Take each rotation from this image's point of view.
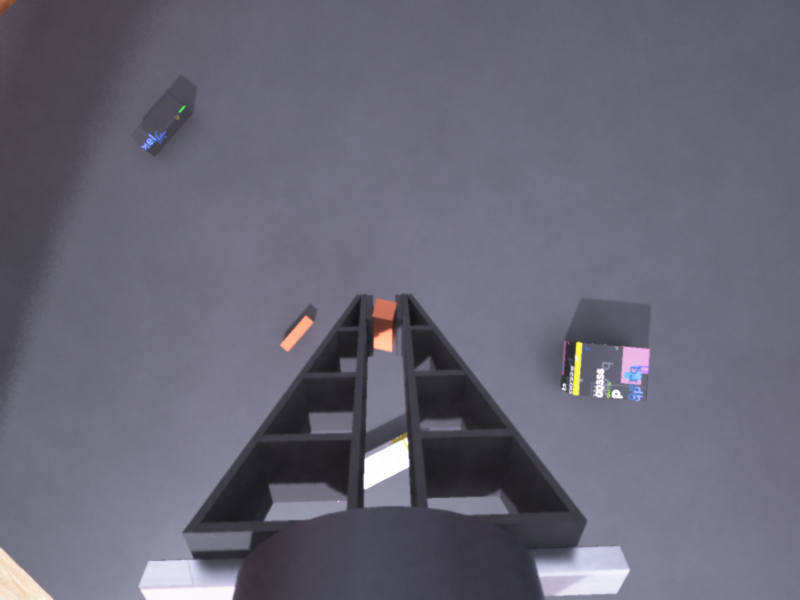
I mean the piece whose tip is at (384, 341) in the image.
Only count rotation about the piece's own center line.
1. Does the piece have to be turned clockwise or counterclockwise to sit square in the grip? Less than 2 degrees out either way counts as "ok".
Counterclockwise

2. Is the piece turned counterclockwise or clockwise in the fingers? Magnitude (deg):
Clockwise, 13.7 degrees
